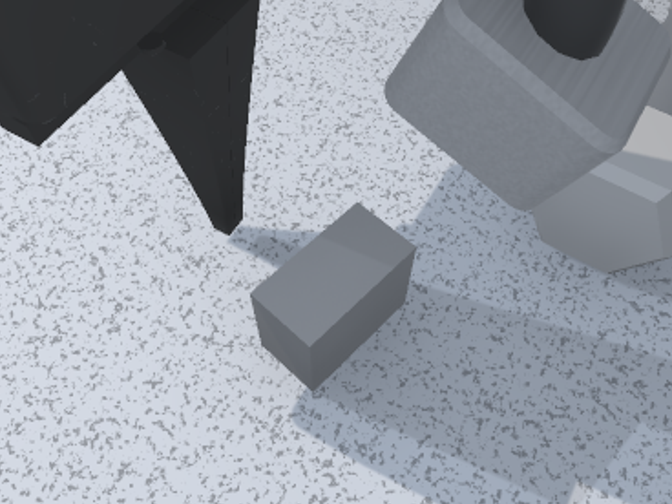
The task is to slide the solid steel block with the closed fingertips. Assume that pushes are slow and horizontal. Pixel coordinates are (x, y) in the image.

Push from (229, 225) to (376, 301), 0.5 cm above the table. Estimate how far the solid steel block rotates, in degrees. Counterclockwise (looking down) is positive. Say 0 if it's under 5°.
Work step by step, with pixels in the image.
In the image, it goes mostly right.
The center of mass is at (334, 298). Projected to the push's height, it's at (334, 316).
The push's line passes above the center of mass.
Pushing right, above the center of mass, turns it clockwise.
Answer: -50
